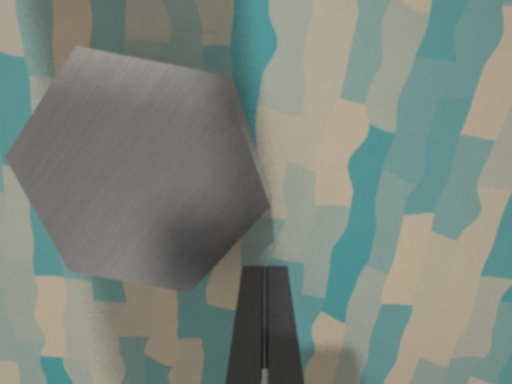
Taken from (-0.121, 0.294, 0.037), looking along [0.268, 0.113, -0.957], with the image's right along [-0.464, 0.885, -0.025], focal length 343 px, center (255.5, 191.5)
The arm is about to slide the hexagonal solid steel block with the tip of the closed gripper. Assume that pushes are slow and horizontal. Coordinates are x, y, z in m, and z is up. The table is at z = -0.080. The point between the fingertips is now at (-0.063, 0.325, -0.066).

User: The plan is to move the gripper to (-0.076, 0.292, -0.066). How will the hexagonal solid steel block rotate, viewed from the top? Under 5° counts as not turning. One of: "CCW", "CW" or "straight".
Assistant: straight

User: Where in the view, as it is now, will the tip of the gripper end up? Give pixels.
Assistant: (192, 212)

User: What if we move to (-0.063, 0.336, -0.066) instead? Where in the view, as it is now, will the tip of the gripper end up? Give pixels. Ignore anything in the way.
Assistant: (293, 301)

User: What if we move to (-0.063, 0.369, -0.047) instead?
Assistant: (392, 383)

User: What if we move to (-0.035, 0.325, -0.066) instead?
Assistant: (229, 345)

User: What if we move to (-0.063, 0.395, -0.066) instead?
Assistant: (433, 367)
